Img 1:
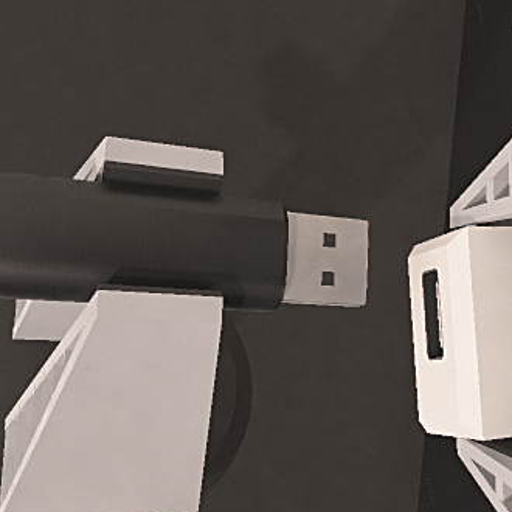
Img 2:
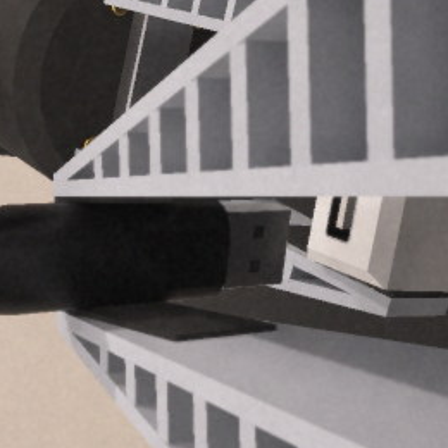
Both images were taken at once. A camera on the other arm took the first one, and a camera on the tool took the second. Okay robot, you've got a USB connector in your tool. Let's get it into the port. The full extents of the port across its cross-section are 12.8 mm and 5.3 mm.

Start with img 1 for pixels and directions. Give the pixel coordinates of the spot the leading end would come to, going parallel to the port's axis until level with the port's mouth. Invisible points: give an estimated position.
(430, 262)

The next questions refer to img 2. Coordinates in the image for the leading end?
(278, 243)

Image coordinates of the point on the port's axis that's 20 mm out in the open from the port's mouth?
(239, 191)

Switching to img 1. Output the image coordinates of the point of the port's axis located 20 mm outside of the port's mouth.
(300, 321)

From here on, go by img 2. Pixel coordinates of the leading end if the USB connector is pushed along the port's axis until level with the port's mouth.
(332, 245)

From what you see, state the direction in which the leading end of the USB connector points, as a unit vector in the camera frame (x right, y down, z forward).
[0.91, -0.04, 0.41]

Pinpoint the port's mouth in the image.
(344, 199)

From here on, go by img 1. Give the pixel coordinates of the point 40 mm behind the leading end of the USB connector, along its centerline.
(49, 238)

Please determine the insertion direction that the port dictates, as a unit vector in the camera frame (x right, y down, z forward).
[0.89, -0.03, 0.45]

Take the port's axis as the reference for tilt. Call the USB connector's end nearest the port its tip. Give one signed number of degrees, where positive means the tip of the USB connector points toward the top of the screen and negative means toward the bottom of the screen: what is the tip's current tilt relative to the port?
-5

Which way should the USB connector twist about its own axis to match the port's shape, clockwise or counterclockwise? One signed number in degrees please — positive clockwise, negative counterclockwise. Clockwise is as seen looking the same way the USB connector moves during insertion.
-2

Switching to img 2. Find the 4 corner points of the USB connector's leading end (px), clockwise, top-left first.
(274, 201), (292, 208), (282, 284), (265, 275)

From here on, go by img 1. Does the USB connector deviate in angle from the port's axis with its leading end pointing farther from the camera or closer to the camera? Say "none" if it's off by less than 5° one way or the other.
none

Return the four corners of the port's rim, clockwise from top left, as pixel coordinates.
(422, 274), (437, 269), (443, 357), (428, 358)

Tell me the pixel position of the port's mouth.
(432, 314)

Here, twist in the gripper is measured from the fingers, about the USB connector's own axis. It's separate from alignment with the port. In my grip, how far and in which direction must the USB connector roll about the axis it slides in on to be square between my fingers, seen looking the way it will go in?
14° counterclockwise

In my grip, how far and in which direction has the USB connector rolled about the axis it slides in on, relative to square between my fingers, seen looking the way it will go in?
14° clockwise

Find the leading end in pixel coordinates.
(362, 264)

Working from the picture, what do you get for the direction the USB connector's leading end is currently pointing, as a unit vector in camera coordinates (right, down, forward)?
[0.90, 0.06, 0.44]

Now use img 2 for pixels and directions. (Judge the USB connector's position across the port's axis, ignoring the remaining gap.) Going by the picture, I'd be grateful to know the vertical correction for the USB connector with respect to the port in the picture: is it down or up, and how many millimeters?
Up, 7.4 mm

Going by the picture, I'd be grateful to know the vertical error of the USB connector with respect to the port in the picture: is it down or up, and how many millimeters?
Down, 7.4 mm

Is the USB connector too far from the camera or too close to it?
Too far from the camera, by 2.0 mm.

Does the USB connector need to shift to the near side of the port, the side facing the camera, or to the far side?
near
